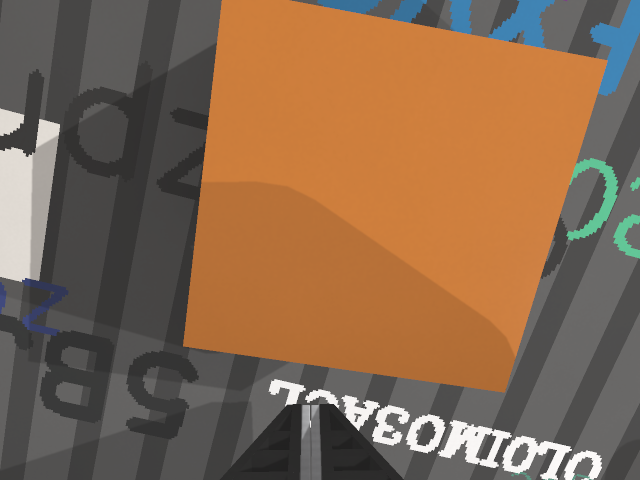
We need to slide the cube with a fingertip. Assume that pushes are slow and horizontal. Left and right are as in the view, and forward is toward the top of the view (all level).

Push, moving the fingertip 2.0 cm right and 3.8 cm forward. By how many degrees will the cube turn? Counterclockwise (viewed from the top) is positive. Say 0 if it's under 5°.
11

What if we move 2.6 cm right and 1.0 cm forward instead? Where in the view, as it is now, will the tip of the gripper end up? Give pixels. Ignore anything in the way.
(420, 391)

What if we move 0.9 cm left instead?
(271, 428)
